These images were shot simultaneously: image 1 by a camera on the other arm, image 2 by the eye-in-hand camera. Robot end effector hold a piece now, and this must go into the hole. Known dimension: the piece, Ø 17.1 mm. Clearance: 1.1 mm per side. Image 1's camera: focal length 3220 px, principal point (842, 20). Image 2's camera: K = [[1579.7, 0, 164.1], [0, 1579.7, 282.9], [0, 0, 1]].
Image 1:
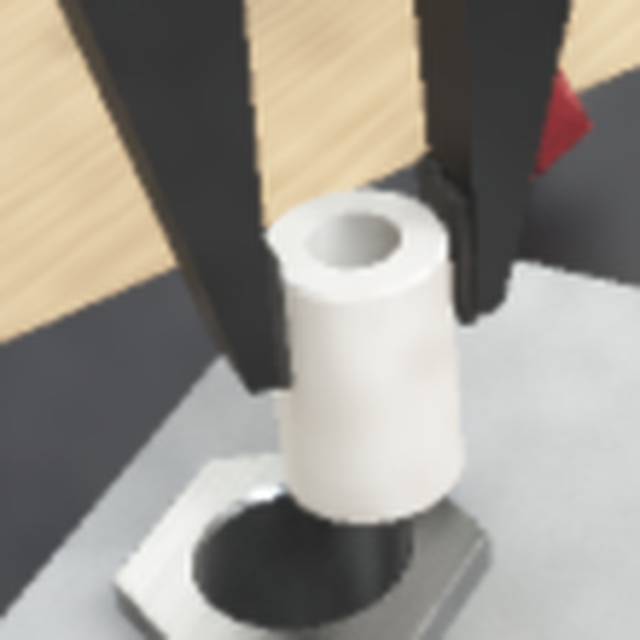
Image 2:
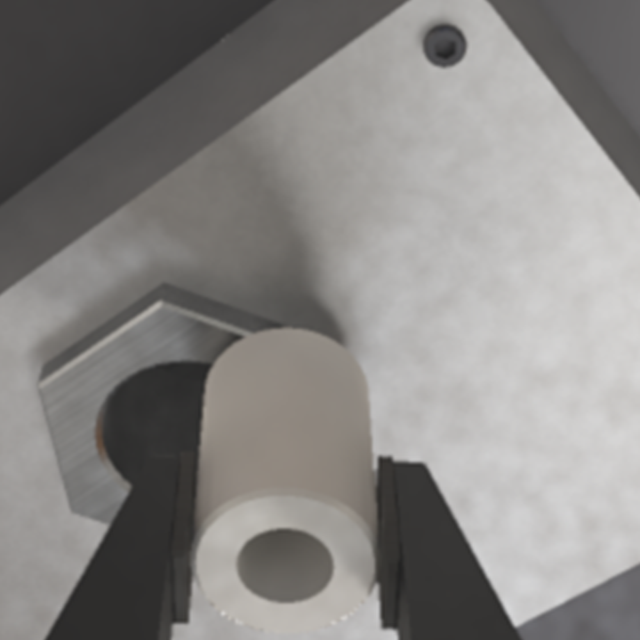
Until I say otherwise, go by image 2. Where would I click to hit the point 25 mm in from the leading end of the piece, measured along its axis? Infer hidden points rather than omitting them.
(285, 555)
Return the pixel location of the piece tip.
(286, 397)
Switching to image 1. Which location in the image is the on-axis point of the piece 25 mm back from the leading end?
(355, 254)
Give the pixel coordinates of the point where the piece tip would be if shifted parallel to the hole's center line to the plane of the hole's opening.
(374, 473)
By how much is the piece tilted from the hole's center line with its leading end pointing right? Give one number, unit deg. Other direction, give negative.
-1.0
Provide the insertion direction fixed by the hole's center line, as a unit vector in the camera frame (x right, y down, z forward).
[0.00, 0.84, 0.55]
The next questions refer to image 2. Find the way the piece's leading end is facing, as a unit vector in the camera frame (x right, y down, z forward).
[0.07, -0.51, 0.86]
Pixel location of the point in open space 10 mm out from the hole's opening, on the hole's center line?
(182, 498)
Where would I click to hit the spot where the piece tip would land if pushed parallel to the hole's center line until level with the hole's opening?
(287, 390)
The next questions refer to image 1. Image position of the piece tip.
(373, 463)
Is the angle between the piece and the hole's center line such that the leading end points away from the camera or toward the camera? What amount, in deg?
Toward, 0.4°
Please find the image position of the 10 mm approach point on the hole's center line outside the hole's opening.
(291, 471)
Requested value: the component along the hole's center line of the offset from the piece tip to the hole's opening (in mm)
1.2 mm
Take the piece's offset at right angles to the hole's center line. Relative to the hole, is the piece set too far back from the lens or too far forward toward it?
Too far back from the lens, 9.9 mm.
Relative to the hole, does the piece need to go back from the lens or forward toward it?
Forward toward the lens, 9.9 mm.
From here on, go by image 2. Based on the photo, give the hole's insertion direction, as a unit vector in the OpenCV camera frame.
[0.09, -0.51, 0.85]
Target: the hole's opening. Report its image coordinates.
(189, 440)
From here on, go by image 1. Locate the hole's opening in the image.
(302, 553)
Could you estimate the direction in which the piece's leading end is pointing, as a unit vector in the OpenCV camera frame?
[-0.01, 0.84, 0.54]
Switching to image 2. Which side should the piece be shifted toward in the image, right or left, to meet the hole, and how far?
Left, 9.8 mm
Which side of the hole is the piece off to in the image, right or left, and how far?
Right, 9.8 mm
